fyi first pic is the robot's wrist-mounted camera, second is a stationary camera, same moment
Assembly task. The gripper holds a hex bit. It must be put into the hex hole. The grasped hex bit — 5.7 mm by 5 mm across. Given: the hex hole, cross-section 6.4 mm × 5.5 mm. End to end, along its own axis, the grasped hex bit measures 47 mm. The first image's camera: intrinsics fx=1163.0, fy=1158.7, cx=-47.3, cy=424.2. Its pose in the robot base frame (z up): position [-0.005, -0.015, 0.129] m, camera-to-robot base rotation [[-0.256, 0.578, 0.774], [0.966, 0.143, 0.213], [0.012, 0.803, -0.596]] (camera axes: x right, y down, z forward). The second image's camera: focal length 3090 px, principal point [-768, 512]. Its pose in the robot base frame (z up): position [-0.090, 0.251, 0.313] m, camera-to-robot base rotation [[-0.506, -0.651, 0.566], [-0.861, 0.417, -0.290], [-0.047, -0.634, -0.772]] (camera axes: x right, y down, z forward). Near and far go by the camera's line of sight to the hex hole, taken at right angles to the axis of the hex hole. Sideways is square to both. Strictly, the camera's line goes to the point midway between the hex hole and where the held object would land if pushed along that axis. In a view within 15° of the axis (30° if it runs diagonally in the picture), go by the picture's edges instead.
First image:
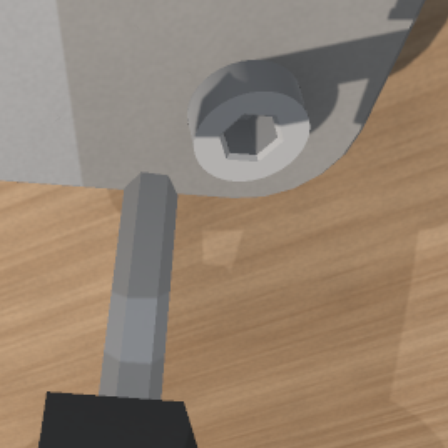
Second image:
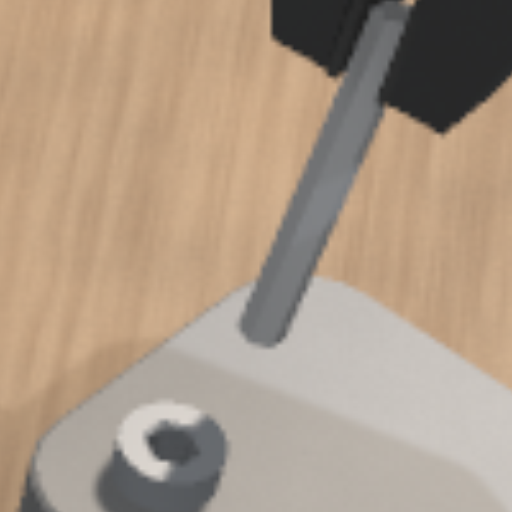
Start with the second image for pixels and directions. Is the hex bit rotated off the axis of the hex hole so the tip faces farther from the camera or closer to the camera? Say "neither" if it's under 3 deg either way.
Closer

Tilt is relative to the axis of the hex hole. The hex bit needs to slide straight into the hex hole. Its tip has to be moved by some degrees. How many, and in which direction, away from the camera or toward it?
9 degrees, away from the camera.

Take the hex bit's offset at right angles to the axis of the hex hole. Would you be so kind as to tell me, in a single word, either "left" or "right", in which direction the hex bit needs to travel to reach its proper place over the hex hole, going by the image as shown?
left

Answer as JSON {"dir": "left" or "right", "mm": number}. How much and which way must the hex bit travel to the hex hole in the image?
{"dir": "left", "mm": 6.1}

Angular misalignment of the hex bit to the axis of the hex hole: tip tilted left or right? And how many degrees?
5 deg left

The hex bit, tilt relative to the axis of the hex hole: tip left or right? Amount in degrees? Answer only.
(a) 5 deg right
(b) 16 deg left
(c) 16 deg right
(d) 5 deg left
d

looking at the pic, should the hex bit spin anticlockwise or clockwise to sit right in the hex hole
clockwise

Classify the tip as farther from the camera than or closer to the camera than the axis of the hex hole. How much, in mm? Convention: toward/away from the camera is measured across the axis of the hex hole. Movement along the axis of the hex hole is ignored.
11.3 mm farther

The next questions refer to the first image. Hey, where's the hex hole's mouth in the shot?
[251, 138]

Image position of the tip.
[151, 189]

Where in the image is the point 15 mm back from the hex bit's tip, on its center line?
[141, 288]

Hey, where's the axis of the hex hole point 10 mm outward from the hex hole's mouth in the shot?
[266, 198]

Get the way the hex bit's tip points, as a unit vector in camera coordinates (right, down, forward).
[0.17, -0.78, 0.60]

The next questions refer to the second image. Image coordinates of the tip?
[260, 334]

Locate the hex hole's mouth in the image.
[173, 442]

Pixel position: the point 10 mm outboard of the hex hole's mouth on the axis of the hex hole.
[189, 387]

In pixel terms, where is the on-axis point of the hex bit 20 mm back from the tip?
[316, 203]

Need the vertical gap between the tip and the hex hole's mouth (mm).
10.0

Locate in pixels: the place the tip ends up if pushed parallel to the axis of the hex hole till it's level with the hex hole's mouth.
[242, 390]

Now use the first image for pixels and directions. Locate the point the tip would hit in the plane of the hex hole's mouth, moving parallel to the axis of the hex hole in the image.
[141, 128]

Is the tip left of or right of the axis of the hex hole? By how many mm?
11.6 mm left
